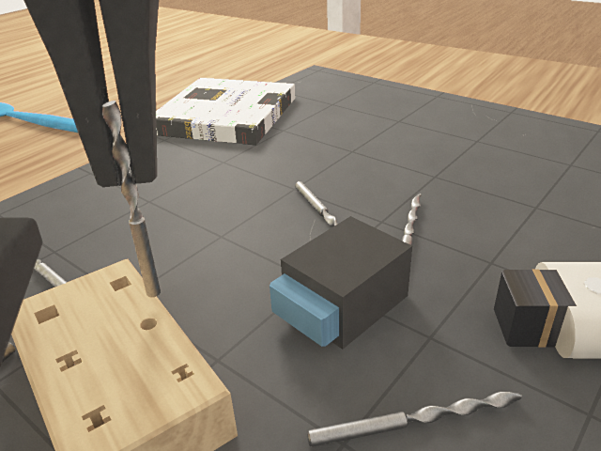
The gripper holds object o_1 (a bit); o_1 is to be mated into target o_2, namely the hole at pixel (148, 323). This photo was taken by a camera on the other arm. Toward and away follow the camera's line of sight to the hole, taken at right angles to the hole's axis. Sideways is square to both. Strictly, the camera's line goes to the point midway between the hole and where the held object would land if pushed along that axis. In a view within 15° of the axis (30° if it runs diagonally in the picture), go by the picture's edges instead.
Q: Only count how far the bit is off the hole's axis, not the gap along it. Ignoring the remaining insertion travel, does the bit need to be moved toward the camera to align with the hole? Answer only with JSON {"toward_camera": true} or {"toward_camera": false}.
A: {"toward_camera": true}
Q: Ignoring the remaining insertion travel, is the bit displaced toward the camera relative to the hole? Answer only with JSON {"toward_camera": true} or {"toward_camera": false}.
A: {"toward_camera": false}
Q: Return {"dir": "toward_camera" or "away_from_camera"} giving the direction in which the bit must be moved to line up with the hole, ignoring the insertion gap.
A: {"dir": "toward_camera"}
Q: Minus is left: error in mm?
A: 4 mm
